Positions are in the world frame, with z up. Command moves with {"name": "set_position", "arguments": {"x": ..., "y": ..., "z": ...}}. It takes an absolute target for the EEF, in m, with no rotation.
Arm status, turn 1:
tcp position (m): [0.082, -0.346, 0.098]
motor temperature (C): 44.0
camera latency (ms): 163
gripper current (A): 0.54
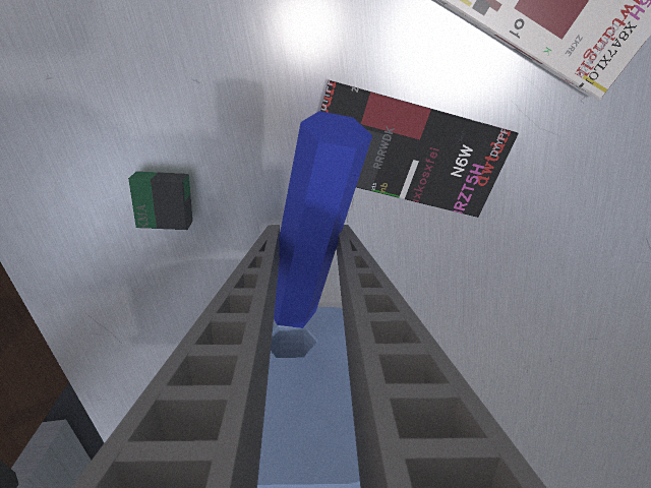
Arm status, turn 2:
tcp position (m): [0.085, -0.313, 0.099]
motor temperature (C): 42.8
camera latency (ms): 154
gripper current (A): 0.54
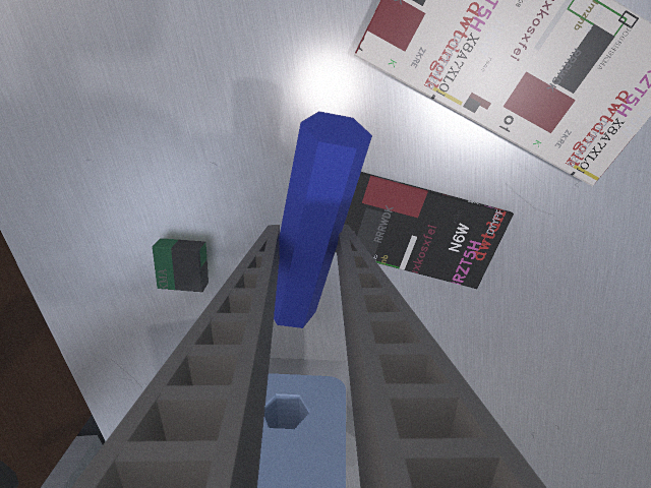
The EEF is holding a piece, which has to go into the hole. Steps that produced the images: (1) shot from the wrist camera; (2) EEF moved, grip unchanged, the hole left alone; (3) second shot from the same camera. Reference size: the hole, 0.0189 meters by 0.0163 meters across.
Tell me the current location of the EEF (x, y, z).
[0.085, -0.313, 0.099]
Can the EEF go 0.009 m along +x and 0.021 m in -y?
{"name": "set_position", "arguments": {"x": 0.094, "y": -0.334, "z": 0.099}}
